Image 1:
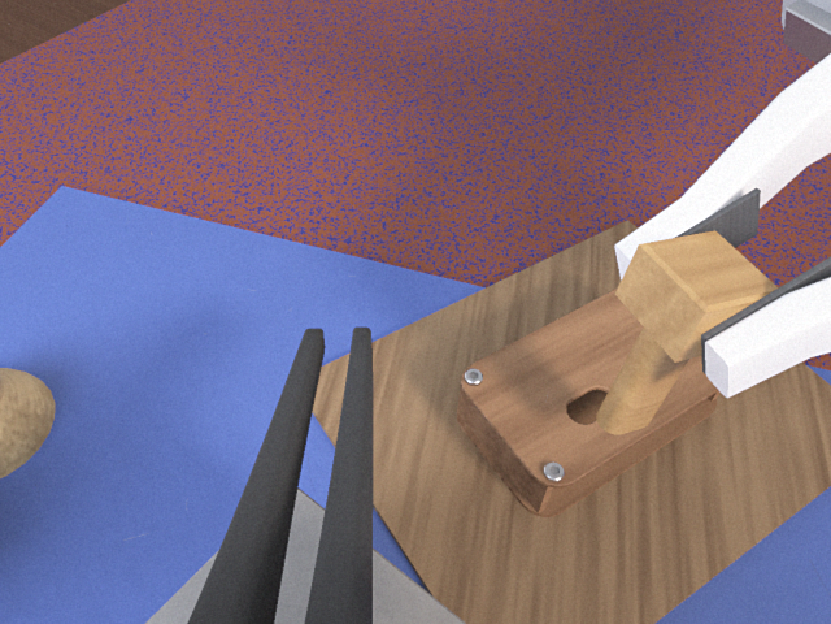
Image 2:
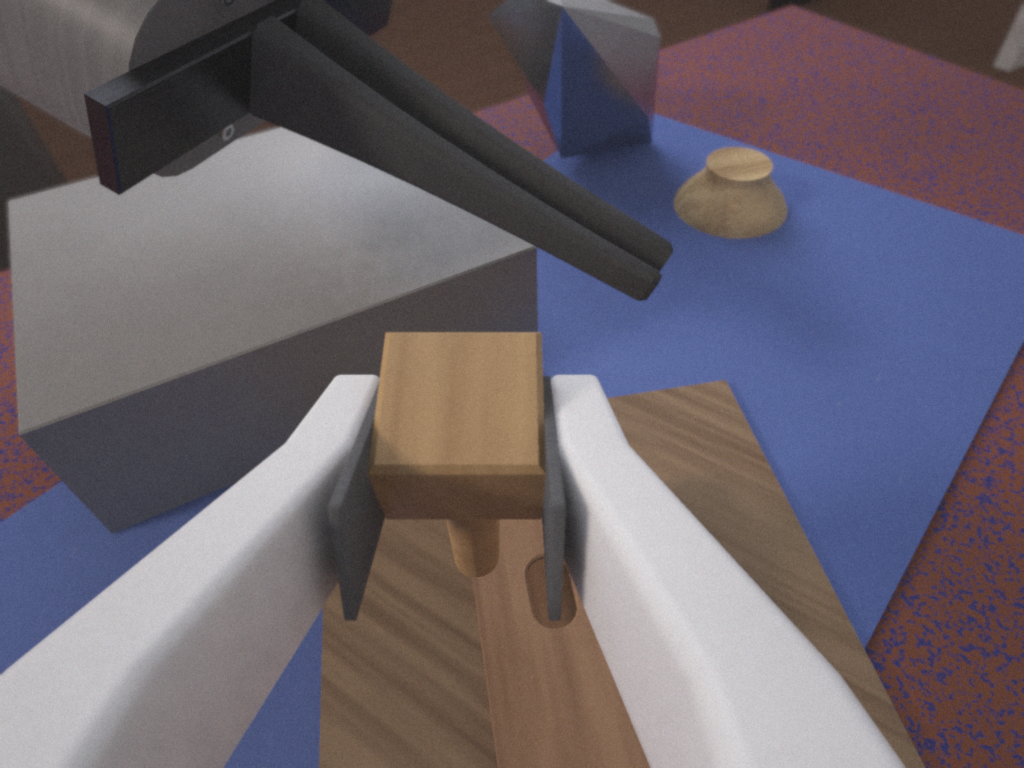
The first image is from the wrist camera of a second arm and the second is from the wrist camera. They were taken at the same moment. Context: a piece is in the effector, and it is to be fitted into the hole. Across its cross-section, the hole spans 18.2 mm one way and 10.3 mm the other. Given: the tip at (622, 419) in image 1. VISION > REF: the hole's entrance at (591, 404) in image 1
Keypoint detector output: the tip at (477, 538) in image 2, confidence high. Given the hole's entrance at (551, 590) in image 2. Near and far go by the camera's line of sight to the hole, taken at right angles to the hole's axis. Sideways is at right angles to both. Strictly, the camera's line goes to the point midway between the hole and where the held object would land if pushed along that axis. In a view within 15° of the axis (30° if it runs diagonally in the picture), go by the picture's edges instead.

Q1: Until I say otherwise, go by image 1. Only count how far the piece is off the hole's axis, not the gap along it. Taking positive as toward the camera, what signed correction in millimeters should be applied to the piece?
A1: -13.2 mm
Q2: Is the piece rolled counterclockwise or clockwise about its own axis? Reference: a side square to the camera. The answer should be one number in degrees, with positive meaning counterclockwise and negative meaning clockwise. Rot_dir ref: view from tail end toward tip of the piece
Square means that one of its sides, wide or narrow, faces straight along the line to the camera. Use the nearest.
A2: -32
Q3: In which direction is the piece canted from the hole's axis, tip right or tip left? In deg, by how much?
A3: Left, 4°
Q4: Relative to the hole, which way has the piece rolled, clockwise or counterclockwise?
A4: Clockwise
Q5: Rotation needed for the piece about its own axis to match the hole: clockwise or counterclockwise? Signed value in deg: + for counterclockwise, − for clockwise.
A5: 10
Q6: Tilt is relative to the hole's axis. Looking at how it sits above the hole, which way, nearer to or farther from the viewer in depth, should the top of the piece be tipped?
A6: Toward the viewer
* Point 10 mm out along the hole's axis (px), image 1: (598, 387)
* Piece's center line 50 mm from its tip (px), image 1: (695, 294)
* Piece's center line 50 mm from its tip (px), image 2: (463, 426)
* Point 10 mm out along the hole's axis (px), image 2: (551, 570)
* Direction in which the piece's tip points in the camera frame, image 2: [0.00, 0.54, 0.84]
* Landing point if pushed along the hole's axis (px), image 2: (483, 574)
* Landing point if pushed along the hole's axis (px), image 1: (608, 449)
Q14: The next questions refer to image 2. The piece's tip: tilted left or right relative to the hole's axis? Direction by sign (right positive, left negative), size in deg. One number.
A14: -2
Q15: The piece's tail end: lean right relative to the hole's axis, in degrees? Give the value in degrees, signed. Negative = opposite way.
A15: 2
